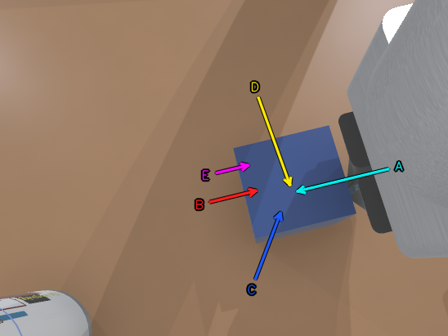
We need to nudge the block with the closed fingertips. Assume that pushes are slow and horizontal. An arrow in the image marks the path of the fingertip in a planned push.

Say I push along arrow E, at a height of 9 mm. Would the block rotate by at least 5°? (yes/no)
yes
